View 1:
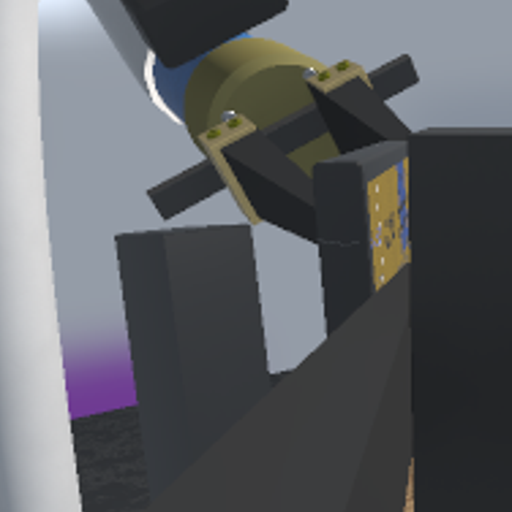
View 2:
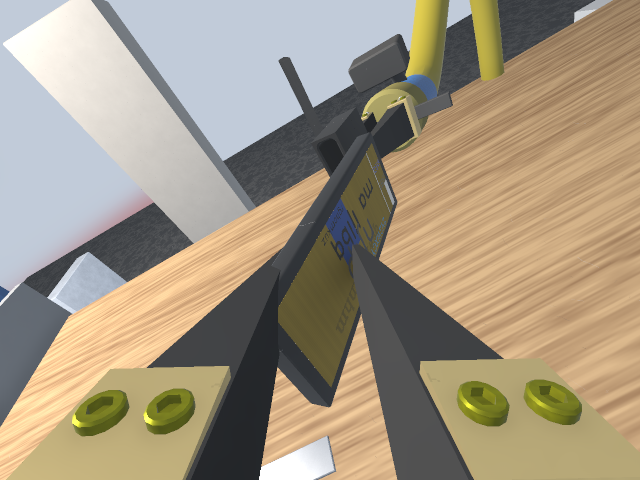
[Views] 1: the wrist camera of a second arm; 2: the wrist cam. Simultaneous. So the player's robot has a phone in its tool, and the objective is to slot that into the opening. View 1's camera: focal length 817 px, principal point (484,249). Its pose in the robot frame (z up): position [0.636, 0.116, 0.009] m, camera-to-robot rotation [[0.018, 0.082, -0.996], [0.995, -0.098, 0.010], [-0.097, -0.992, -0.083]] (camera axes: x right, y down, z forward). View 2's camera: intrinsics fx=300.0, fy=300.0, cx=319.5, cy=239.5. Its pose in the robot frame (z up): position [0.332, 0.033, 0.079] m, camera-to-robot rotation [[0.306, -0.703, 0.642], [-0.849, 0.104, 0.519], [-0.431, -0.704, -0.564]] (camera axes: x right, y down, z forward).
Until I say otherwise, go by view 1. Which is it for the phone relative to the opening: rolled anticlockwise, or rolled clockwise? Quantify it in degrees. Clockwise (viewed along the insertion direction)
clockwise, 3 degrees
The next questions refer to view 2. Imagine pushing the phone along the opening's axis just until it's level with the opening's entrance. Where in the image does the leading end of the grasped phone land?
(379,168)
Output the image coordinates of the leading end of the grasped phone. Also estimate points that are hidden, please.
(378,171)
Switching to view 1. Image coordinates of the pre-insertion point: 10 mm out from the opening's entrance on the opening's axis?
(484,278)
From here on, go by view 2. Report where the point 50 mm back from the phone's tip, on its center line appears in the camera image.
(355,221)
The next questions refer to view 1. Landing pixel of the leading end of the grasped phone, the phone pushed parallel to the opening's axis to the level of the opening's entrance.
(343,298)
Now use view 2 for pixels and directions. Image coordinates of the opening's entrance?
(343,177)
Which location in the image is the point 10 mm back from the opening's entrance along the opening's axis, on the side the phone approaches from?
(338,185)
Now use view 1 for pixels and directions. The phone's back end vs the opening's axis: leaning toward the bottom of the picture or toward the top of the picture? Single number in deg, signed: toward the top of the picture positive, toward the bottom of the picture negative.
0
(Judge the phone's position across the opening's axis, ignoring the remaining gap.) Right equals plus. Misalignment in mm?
-25.3 mm
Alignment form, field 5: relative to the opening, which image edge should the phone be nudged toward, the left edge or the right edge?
Right edge
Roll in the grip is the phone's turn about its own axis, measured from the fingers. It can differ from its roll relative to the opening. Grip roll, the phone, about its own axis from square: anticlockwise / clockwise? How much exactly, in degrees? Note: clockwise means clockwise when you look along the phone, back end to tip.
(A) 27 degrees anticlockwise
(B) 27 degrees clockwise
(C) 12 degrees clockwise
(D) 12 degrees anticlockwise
A
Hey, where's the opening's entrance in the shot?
(484,289)
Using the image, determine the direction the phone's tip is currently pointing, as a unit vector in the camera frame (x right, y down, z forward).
[0.01, 0.17, -0.99]
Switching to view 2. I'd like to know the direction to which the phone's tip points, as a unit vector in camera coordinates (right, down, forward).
[0.36, -0.64, 0.68]
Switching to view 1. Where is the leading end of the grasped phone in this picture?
(347,293)
